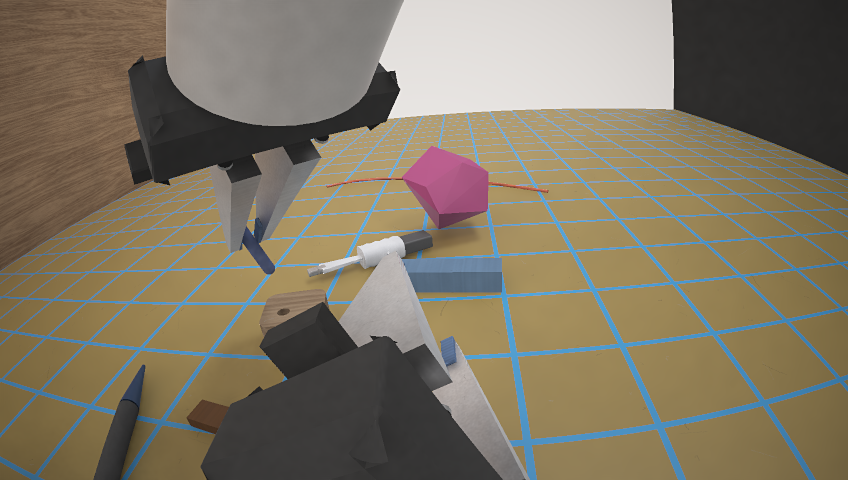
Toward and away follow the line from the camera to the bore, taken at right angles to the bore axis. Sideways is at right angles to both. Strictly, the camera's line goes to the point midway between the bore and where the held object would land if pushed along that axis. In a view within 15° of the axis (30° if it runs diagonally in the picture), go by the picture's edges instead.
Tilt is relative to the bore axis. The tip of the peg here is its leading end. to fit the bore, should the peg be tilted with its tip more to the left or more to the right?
left
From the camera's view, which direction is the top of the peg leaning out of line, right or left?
Left
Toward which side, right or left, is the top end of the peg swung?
left
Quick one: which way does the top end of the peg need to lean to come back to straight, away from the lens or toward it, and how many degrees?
Away from the lens, 5°
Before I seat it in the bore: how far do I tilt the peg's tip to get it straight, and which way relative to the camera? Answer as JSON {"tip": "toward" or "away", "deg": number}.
{"tip": "toward", "deg": 5}
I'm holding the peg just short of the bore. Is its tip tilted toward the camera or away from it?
Away from the camera.
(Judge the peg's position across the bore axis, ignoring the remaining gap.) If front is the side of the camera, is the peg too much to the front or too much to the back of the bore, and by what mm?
Too much to the back, 6.1 mm.
